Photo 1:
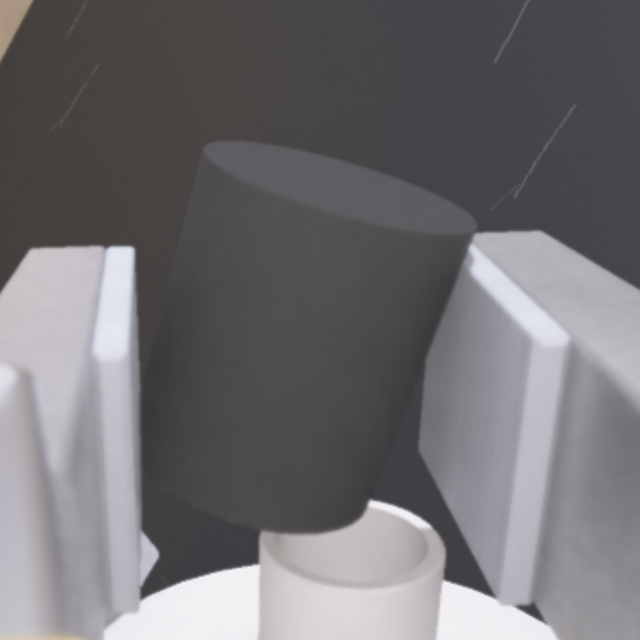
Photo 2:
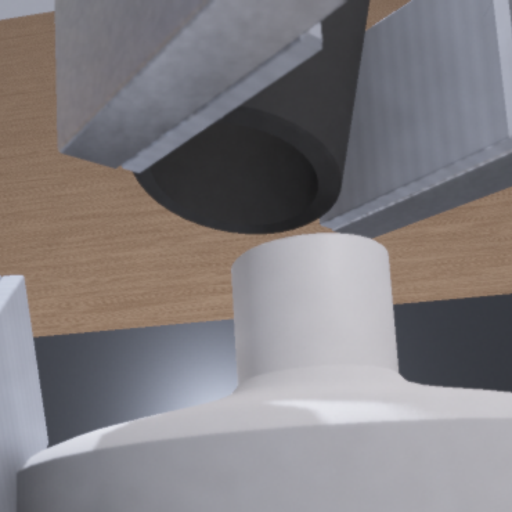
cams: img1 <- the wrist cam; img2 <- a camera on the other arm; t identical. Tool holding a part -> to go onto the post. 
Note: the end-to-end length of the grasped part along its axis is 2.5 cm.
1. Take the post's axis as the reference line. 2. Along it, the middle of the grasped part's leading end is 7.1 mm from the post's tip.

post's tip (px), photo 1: (351, 540)
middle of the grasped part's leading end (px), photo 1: (247, 466)
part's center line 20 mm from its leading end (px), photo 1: (319, 243)
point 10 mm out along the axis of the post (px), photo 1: (357, 436)
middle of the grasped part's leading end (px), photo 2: (233, 178)
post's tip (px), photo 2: (308, 261)
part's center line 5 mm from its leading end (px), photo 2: (241, 136)
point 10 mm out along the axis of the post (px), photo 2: (302, 170)
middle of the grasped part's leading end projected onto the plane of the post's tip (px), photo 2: (237, 247)
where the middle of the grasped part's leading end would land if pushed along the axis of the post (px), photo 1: (246, 538)

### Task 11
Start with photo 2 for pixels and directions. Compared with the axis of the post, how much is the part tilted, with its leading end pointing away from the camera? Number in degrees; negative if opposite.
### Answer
-10.0

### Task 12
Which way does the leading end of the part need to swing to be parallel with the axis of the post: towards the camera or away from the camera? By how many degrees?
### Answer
away, 10.0 degrees

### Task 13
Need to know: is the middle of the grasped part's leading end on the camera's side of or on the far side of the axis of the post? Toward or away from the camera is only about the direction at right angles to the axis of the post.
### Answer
camera's side

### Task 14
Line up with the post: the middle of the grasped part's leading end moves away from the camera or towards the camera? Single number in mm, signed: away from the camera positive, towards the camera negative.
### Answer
5.8

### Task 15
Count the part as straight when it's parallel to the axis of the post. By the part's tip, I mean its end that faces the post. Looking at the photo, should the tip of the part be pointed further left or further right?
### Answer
It should be pointed further right.

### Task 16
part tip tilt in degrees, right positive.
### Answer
-12.0
